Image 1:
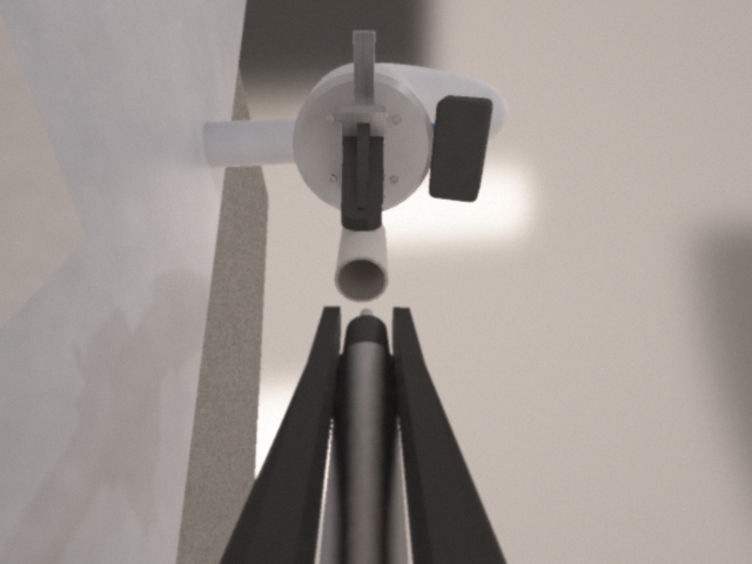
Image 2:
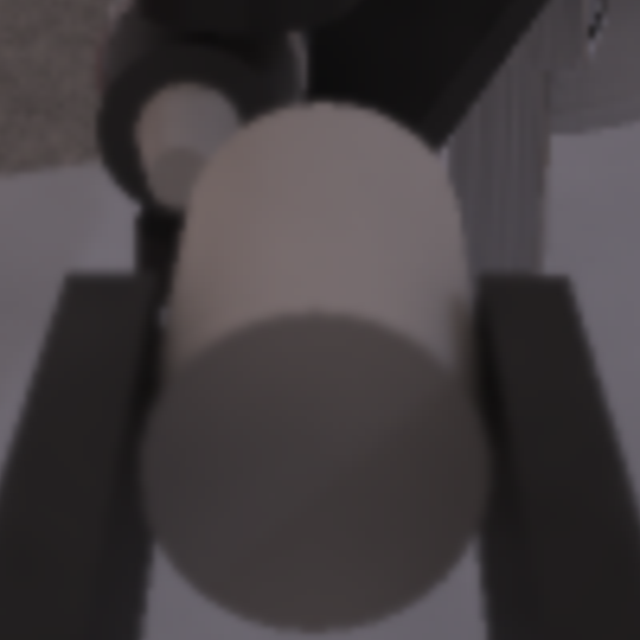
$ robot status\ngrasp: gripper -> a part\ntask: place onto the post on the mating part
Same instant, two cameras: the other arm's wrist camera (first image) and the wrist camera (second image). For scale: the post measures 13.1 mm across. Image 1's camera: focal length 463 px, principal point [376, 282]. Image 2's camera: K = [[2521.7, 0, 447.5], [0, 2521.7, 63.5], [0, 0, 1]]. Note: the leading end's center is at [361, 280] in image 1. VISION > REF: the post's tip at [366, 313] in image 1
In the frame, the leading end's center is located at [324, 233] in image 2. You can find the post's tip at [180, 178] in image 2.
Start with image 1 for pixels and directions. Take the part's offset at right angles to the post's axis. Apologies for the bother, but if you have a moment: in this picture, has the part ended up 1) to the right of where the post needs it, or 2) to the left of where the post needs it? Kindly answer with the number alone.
2

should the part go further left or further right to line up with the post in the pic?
further right

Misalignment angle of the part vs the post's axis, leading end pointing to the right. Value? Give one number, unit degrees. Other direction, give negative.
-0.4

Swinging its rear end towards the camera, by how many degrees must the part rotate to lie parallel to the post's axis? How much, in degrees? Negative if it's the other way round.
0.3

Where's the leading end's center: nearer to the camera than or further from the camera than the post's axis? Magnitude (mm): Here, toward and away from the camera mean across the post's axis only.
nearer, 8.7 mm

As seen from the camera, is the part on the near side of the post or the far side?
near

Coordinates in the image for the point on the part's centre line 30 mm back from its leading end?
[363, 238]

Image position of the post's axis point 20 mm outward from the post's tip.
[367, 280]

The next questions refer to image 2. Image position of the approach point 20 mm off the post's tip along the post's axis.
[157, 300]

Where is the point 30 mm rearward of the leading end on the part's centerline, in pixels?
[316, 446]

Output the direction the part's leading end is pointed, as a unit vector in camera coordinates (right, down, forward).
[-0.03, -0.27, 0.96]

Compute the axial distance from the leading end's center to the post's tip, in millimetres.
4.9 mm

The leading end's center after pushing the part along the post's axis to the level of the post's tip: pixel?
[324, 205]

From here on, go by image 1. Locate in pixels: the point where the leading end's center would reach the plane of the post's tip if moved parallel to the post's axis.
[361, 289]

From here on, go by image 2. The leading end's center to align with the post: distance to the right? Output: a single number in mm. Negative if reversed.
-8.8

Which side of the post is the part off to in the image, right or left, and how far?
Right, 8.8 mm
